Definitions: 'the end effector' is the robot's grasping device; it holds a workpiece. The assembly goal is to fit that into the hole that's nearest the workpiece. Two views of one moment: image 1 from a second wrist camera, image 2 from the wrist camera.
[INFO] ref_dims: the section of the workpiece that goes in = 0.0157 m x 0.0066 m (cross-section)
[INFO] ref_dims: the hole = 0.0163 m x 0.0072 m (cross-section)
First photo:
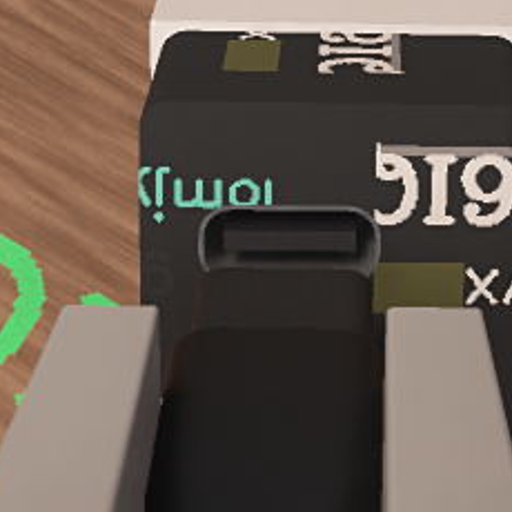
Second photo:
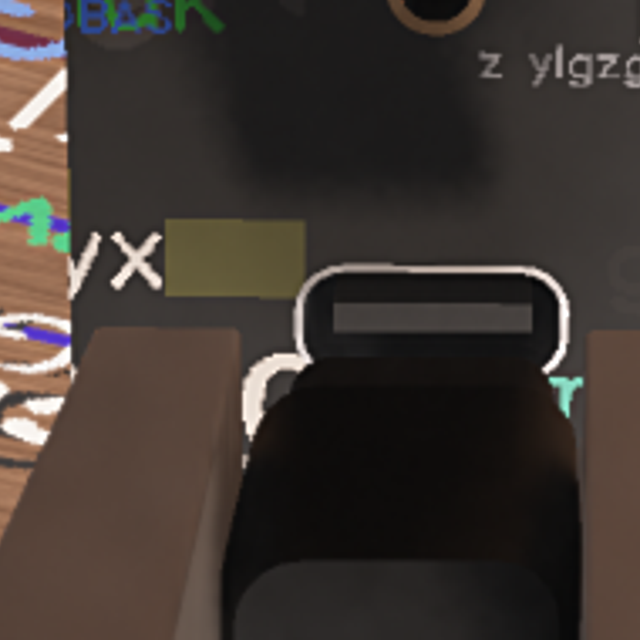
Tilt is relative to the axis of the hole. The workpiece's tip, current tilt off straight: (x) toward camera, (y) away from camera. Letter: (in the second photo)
y
